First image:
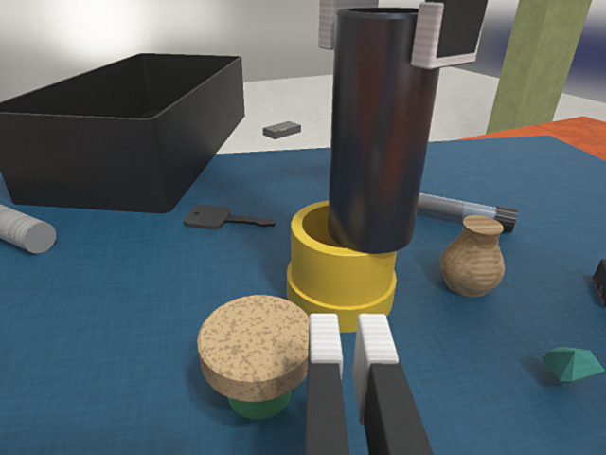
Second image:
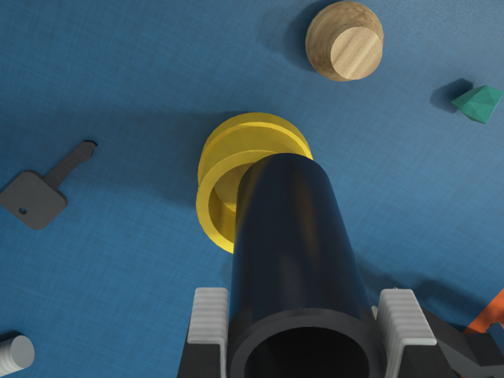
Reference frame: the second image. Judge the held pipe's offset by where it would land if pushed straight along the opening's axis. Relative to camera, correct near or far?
Far

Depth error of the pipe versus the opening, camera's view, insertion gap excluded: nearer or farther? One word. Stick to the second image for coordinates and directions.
nearer

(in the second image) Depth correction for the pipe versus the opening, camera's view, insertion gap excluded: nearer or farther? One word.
farther

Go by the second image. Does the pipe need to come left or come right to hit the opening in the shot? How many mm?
Left, 11 mm
